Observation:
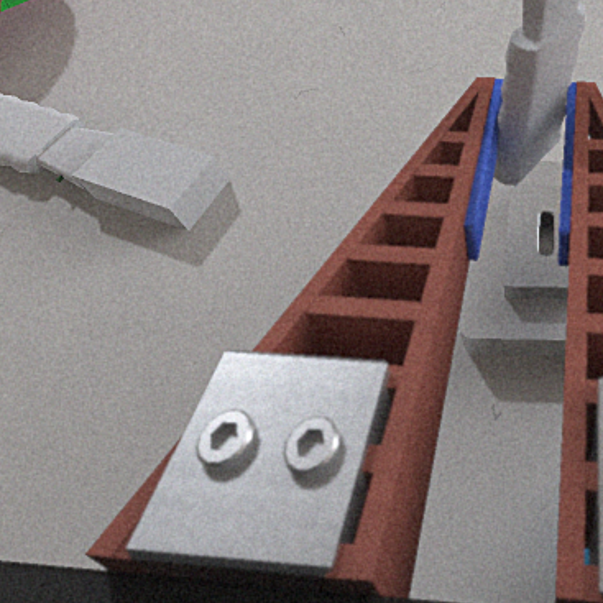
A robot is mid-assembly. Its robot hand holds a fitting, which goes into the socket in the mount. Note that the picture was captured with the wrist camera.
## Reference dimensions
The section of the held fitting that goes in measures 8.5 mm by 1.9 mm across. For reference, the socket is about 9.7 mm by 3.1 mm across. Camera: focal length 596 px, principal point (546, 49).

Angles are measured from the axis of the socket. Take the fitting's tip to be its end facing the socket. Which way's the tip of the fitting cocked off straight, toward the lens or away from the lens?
Toward

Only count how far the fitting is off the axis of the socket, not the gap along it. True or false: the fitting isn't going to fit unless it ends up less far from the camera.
True

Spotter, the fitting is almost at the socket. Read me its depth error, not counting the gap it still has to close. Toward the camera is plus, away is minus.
-2.4 mm

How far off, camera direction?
2.4 mm too far from the camera.

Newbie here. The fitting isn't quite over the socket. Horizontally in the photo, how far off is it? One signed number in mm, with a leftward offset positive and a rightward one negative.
+4.2 mm

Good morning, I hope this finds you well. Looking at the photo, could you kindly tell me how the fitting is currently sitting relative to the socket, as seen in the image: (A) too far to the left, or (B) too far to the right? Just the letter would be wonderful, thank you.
A

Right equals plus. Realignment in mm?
4.2 mm

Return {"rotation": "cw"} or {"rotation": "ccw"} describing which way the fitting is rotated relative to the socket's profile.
{"rotation": "cw"}

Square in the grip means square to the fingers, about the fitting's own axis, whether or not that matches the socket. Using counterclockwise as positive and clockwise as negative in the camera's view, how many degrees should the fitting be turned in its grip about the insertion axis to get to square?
+30°

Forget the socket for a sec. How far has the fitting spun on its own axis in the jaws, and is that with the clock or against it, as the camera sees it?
30 degrees with the clock

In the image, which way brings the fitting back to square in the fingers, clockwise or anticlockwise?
anticlockwise

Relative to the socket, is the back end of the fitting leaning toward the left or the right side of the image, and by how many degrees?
Toward the right side, 7 degrees
